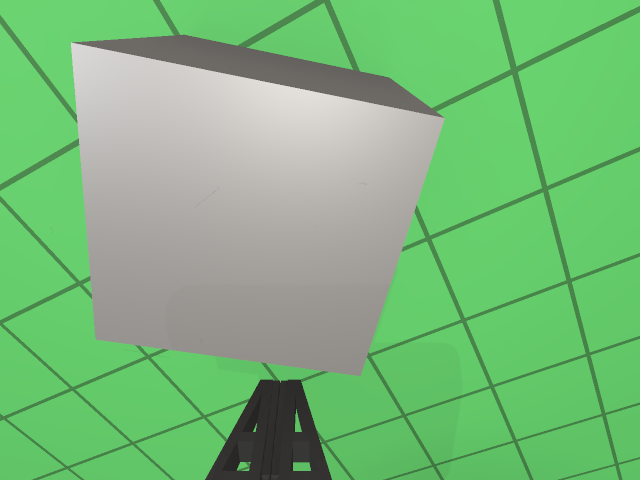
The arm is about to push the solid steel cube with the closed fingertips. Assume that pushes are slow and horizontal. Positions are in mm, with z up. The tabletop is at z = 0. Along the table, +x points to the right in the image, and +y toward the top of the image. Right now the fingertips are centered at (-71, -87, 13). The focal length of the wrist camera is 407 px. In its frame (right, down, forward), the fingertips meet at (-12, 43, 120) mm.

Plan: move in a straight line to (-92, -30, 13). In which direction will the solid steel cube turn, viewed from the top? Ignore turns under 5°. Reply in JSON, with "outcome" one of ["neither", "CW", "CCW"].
{"outcome": "CW"}
